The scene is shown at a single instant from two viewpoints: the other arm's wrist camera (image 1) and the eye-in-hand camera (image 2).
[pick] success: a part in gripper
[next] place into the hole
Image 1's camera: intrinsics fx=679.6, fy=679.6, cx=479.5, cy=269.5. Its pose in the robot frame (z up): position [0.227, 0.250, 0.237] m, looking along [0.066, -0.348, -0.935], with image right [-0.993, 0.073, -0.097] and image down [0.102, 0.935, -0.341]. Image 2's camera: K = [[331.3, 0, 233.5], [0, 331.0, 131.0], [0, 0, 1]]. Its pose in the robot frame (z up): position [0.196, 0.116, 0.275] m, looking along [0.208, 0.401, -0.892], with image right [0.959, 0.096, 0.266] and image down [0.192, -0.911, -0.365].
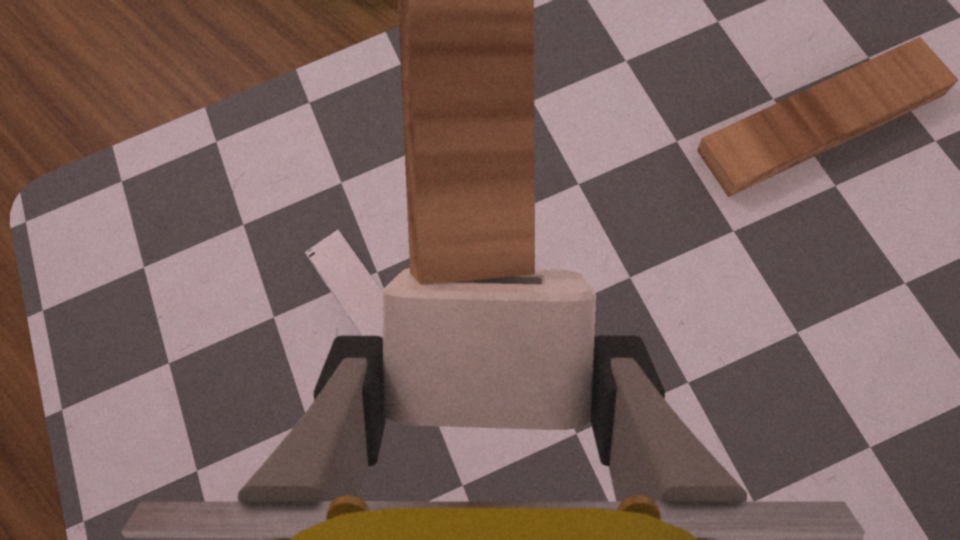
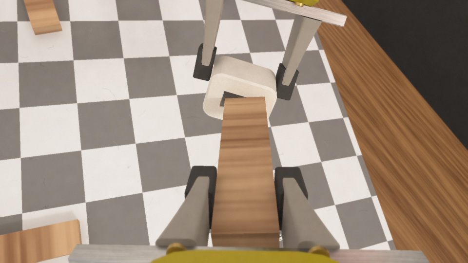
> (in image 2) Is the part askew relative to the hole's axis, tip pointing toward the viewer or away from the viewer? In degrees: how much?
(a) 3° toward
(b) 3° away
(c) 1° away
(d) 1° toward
b
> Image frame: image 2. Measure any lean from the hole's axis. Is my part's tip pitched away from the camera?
Yes.
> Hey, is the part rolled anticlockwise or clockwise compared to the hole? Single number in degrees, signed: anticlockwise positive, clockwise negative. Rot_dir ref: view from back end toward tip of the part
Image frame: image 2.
20
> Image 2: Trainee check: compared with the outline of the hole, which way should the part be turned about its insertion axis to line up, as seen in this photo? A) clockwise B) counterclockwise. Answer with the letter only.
A
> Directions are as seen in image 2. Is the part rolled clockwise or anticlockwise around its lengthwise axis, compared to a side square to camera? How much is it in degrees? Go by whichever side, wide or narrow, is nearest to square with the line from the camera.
2° anticlockwise
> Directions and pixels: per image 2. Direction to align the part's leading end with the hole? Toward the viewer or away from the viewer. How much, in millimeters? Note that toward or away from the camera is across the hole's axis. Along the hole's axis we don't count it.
0.3 mm away
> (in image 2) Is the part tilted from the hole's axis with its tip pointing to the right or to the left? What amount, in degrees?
3° left
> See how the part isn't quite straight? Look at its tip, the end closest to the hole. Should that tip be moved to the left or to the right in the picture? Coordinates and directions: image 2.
Right
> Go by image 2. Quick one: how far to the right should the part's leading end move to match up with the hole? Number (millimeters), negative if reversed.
-2.3
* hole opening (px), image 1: (483, 278)
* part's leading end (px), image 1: (471, 274)
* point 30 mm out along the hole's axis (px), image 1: (485, 120)
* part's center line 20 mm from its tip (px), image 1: (469, 169)
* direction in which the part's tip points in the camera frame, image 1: [0.02, 0.98, 0.21]
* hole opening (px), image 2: (241, 104)
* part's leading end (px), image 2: (245, 105)
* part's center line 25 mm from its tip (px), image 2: (245, 129)
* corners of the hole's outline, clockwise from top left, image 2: (224, 91), (262, 102), (257, 116), (219, 105)
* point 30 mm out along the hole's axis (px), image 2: (237, 136)
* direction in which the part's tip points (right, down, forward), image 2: [0.03, -0.55, 0.83]
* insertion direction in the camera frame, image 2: [0.07, -0.59, 0.80]
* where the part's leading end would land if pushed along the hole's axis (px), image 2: (245, 104)
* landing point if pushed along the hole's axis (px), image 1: (471, 278)
